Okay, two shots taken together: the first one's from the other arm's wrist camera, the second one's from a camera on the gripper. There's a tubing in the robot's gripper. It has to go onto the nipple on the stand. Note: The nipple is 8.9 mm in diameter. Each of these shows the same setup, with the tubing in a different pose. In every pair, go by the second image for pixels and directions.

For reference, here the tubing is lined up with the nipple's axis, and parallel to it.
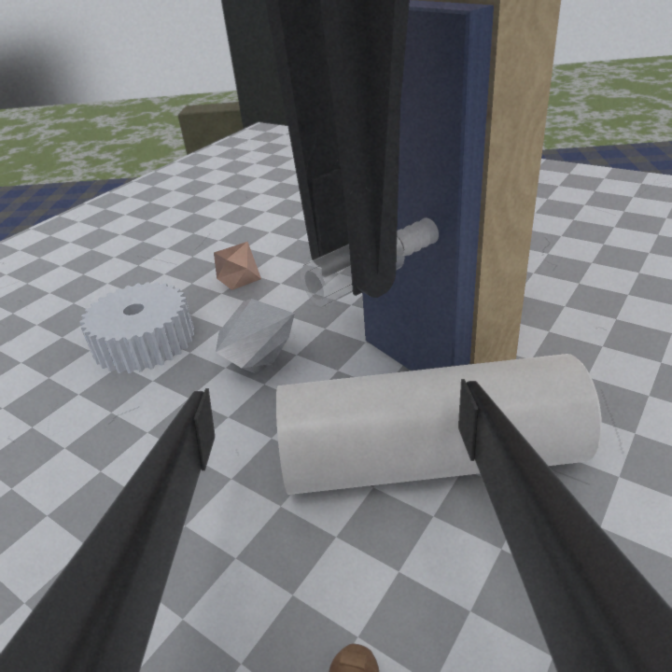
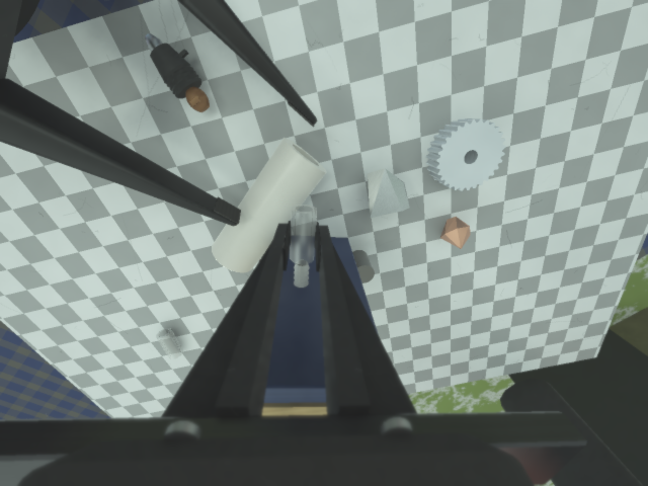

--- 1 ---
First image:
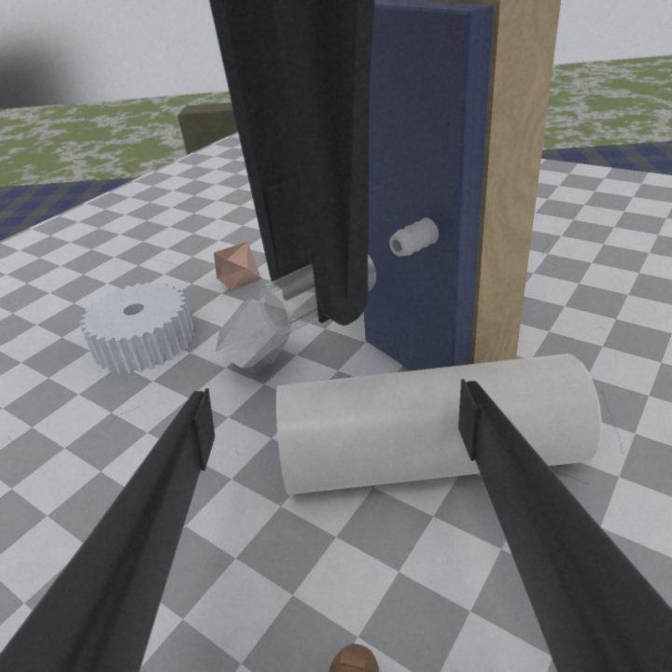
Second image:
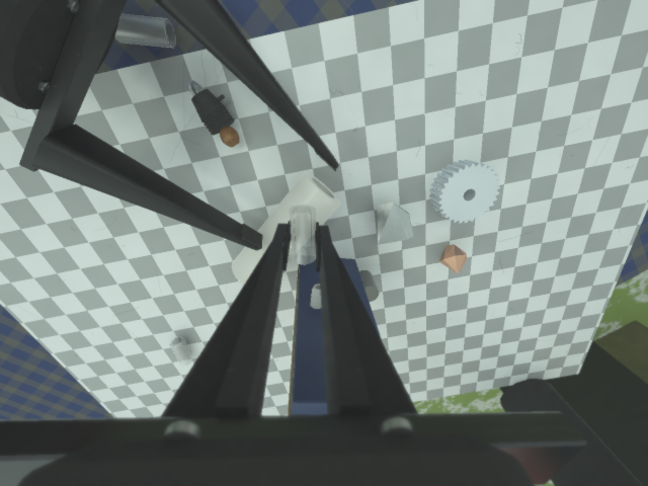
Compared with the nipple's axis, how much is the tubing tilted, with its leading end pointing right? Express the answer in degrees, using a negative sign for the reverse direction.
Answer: 6.1
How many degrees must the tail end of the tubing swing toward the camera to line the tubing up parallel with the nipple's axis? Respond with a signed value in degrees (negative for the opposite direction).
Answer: -4.0
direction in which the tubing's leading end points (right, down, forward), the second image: [-0.01, 0.86, 0.50]

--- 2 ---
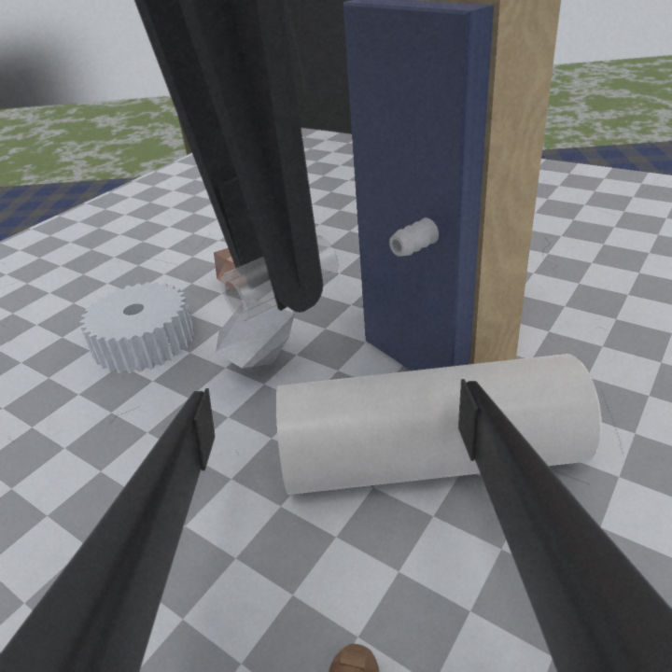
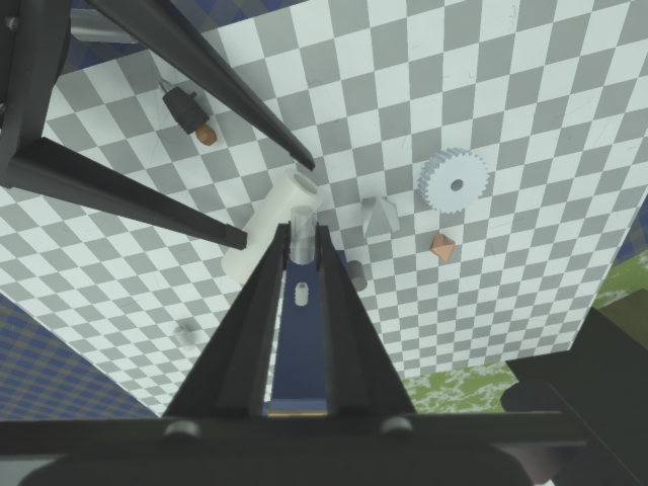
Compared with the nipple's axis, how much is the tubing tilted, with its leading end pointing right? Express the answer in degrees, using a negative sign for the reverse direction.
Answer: 0.0
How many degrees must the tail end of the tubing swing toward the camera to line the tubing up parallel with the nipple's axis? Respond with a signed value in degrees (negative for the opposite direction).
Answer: 0.0
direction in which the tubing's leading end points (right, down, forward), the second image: [-0.08, 0.84, 0.53]

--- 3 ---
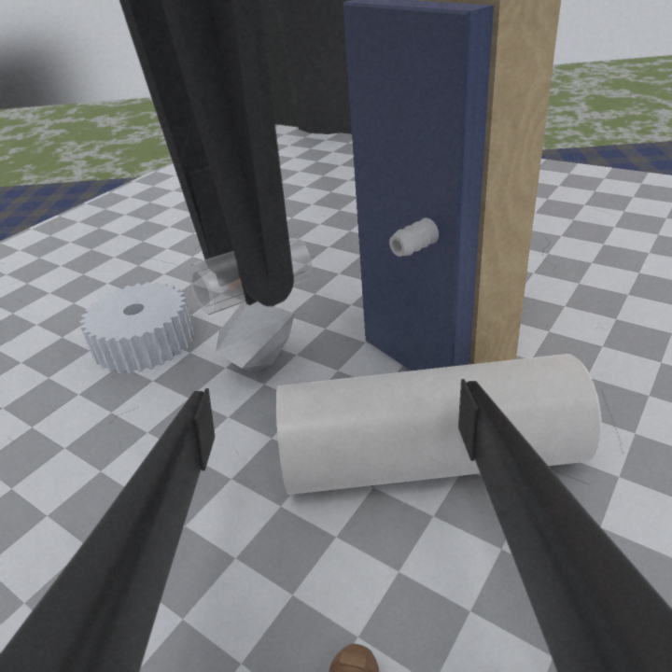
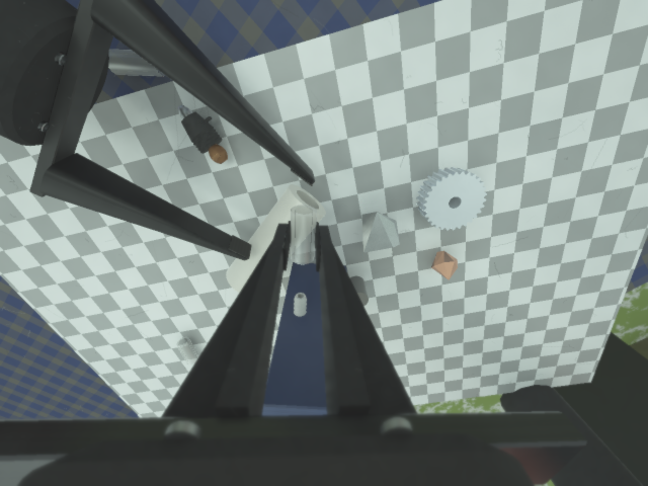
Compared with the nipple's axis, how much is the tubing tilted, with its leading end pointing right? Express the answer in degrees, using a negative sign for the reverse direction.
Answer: 0.3
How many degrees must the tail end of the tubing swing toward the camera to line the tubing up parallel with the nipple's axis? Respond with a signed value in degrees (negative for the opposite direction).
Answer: -5.4
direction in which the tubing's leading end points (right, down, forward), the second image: [-0.07, 0.84, 0.54]

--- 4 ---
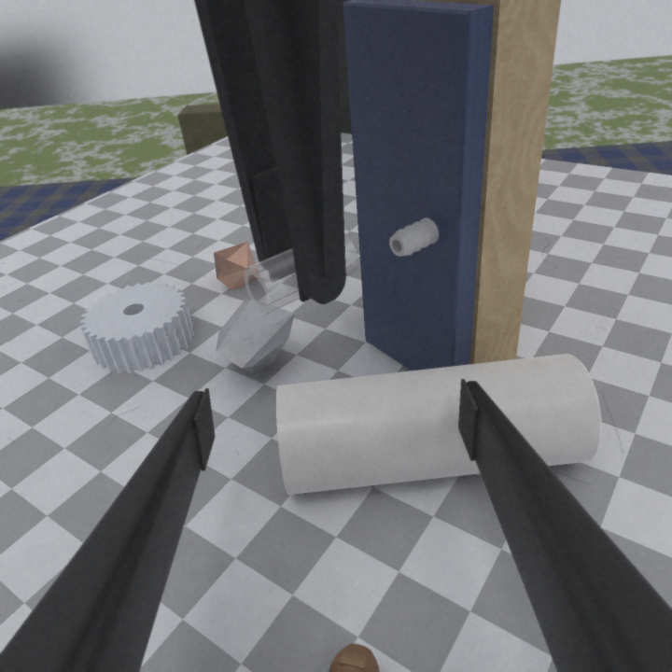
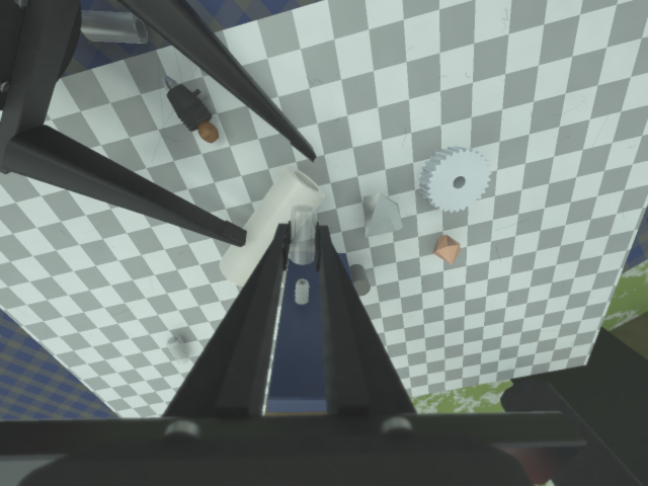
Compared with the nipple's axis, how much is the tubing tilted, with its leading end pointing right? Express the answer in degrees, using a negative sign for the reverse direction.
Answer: -0.1
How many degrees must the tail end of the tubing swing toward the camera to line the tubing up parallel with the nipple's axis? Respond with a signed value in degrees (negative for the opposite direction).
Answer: -0.1
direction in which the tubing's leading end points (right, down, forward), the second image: [-0.08, 0.89, 0.46]

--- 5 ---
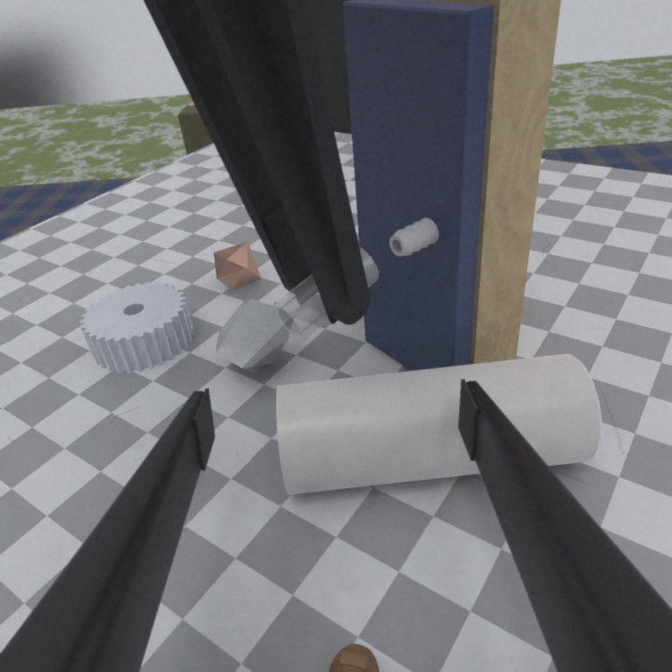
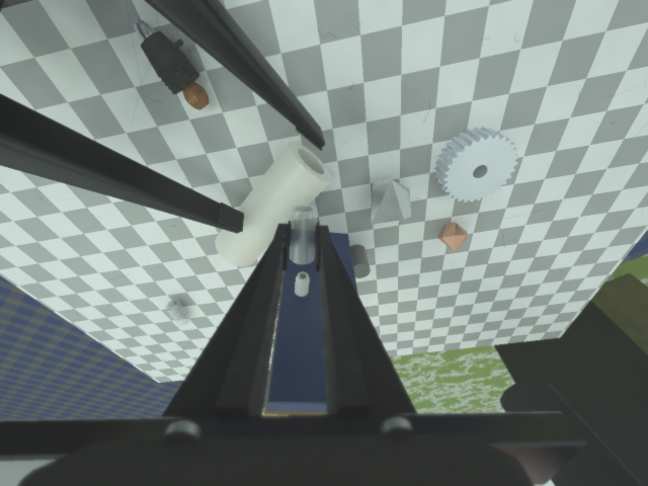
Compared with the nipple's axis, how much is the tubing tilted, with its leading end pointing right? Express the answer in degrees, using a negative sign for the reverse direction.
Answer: 3.0
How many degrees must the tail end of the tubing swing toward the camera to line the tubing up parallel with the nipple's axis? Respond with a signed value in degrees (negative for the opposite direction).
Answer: 12.4
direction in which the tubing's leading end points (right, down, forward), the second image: [-0.07, 0.89, 0.45]
